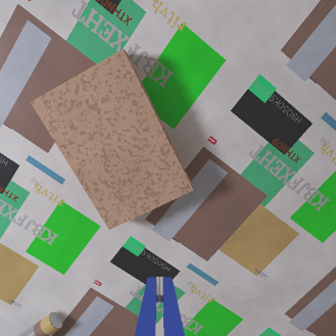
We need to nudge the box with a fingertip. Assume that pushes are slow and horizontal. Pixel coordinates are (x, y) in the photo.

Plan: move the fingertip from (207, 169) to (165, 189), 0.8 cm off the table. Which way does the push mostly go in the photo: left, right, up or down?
left

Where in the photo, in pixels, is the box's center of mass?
(117, 145)

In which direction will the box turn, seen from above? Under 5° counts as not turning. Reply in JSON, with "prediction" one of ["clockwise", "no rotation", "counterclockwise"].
{"prediction": "clockwise"}
